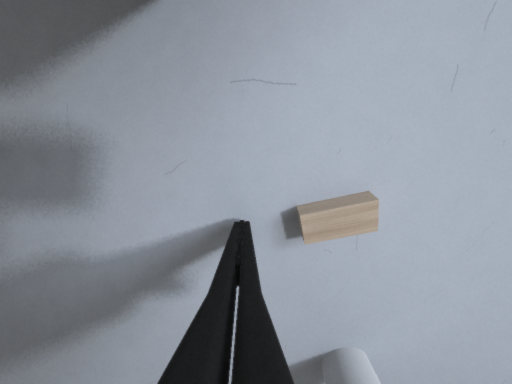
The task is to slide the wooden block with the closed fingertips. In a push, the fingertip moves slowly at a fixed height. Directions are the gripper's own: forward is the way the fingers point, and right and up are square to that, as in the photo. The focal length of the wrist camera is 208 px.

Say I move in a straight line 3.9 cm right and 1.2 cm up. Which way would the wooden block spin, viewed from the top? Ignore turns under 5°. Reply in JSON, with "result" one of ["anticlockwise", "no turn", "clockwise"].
{"result": "clockwise"}

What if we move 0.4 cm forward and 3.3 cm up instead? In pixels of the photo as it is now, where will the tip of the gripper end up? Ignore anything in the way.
[240, 181]

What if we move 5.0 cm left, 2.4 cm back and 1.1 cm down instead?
[155, 271]

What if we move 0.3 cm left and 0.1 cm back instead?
[237, 230]

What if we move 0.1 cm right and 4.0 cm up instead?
[240, 172]

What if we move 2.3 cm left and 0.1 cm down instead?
[207, 231]
